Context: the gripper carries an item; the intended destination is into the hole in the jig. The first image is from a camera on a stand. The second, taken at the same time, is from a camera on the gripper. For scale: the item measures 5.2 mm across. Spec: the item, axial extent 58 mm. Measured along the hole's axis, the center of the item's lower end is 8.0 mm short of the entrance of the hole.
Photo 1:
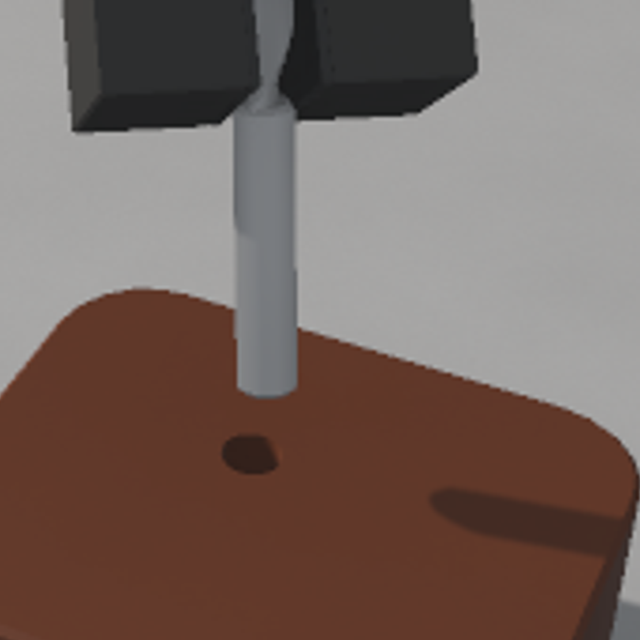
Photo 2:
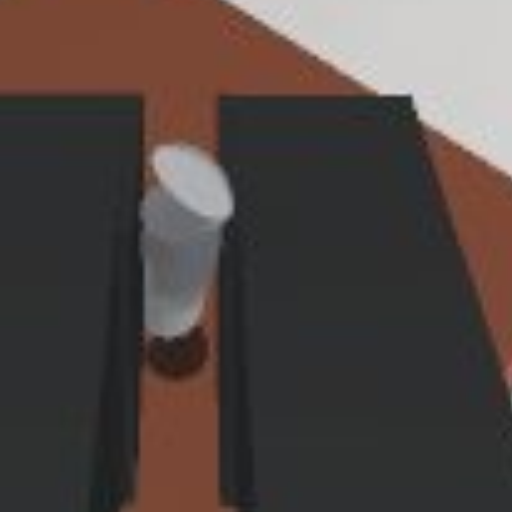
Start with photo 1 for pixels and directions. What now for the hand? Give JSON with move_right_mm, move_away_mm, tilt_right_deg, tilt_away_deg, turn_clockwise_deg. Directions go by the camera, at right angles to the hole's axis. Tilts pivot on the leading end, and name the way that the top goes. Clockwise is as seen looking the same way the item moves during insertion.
{"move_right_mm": -0.9, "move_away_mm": 0.4, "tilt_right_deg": 5, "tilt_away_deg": -14, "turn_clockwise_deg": 0}
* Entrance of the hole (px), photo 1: (251, 454)
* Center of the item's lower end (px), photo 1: (267, 388)
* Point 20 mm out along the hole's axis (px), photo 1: (266, 274)
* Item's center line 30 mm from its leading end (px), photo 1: (263, 58)
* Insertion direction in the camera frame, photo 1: [-0.01, 0.83, 0.56]
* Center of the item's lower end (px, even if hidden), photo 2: (167, 305)
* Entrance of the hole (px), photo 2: (176, 348)
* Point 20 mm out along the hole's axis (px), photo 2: (179, 253)
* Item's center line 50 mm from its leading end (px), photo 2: (187, 207)
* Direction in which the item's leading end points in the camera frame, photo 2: [-0.08, 0.14, 0.99]
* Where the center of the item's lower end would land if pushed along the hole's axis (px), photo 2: (167, 340)
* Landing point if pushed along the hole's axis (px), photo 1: (261, 458)
